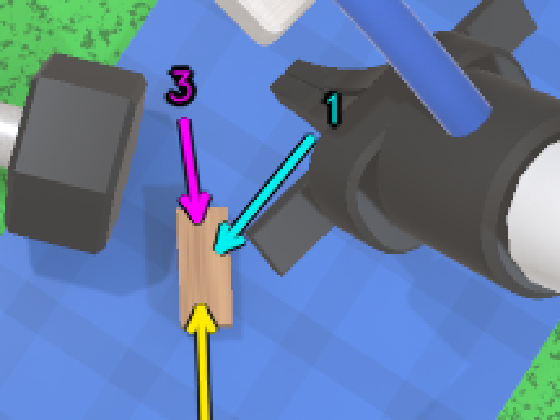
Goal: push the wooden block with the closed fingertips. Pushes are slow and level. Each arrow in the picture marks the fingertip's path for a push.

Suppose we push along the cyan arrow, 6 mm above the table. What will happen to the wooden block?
It slides, and turns counterclockwise by about 20° (seen from above).
